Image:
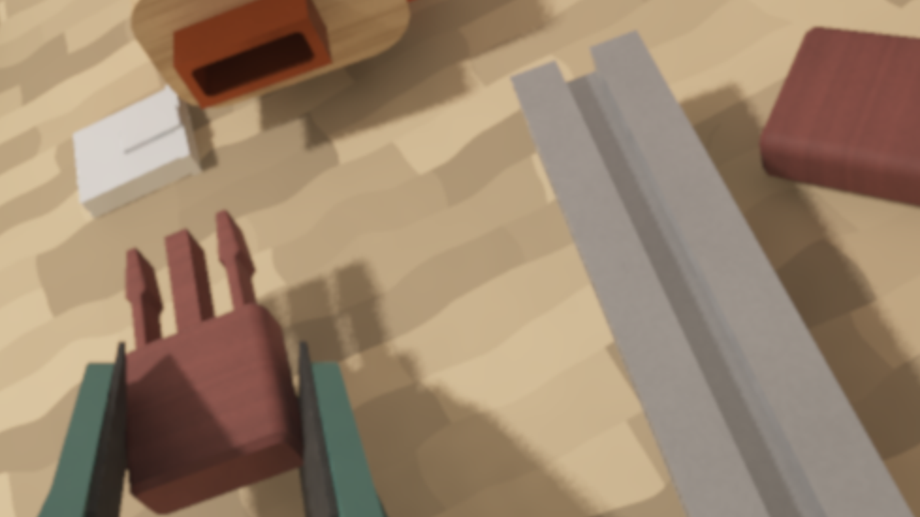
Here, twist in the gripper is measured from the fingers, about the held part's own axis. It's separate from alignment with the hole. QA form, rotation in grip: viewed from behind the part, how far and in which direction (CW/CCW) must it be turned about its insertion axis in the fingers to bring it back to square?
26° CW

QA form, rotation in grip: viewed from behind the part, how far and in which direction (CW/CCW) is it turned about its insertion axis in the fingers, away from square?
26° CCW

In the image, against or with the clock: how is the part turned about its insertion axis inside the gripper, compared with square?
against the clock

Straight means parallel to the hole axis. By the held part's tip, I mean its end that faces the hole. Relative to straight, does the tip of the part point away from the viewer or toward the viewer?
away

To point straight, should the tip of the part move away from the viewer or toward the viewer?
toward

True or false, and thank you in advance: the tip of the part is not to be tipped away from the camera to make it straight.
True

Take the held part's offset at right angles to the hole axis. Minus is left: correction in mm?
13.1 mm

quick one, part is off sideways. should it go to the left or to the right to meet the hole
to the right

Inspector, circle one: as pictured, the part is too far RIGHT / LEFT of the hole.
Left

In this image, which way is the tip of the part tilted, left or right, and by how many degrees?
Left, 6 degrees

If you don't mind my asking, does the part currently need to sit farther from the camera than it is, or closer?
closer
